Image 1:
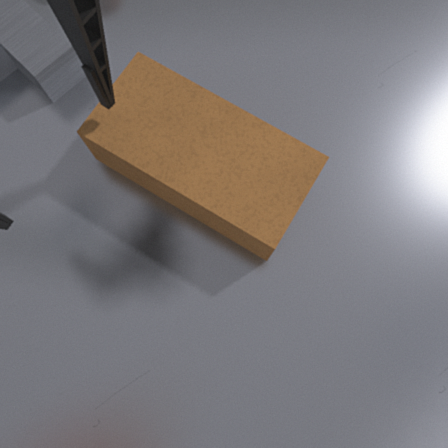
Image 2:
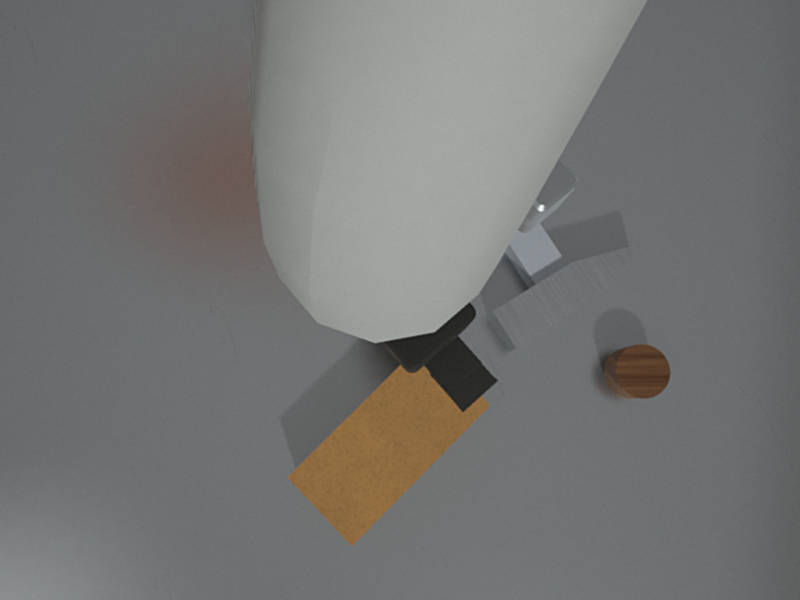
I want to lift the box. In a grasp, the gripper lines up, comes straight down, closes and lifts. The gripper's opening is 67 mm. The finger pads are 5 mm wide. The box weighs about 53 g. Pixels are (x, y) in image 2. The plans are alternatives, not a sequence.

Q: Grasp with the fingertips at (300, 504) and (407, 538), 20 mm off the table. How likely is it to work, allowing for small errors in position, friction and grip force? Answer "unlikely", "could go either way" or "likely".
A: unlikely

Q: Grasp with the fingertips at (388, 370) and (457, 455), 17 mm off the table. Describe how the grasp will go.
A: It's held firmly, and lifts cleanly.

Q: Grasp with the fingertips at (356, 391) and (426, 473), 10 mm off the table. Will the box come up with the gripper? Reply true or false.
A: true

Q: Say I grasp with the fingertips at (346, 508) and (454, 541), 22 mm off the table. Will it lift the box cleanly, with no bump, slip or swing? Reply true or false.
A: false

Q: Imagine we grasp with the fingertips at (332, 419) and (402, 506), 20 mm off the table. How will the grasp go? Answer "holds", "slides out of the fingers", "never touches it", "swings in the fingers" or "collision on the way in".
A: holds

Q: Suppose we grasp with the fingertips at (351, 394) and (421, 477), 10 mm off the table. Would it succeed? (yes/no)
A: yes
